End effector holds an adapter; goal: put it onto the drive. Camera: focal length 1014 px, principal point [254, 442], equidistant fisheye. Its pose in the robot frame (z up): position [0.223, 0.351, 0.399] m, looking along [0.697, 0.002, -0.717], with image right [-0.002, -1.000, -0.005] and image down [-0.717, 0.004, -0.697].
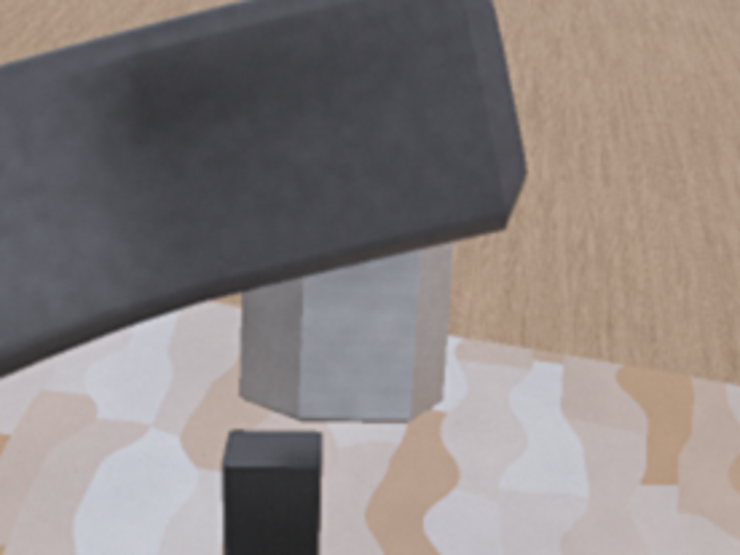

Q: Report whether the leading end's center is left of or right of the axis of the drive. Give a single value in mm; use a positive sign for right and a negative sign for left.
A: 4.4
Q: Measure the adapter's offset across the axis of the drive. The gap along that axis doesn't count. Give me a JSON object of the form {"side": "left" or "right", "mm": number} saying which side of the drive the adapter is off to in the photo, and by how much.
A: {"side": "right", "mm": 4.4}
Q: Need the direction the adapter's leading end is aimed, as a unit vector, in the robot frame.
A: [-0.51, 0.03, -0.86]
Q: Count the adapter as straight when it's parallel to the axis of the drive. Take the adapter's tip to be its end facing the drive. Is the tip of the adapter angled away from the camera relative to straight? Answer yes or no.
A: no
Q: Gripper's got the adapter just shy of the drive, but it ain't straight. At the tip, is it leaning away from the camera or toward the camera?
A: Toward
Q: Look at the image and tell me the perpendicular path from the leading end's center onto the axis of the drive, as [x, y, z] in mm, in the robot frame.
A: [0.1, 4.4, -0.1]
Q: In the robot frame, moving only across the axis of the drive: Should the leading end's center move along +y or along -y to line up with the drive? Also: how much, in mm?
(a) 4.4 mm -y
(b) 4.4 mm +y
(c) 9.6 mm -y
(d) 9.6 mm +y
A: b
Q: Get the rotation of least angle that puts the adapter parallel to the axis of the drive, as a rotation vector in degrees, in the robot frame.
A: [-2, -7, 1]
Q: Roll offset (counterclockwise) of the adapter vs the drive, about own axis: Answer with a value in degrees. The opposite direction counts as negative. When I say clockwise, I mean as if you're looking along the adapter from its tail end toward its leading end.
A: 5.8
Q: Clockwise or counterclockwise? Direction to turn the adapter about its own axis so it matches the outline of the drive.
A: Clockwise
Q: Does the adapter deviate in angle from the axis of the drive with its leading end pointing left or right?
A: Left
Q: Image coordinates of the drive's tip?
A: [273, 447]
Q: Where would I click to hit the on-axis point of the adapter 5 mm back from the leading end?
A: [345, 324]
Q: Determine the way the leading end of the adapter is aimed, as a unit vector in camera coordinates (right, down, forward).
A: [-0.03, 0.97, 0.26]
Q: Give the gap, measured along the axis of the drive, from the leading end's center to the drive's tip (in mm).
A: 3.1
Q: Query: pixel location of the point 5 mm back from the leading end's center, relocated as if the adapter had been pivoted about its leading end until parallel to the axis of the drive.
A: [344, 326]
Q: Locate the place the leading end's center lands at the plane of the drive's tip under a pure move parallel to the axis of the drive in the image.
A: [340, 448]
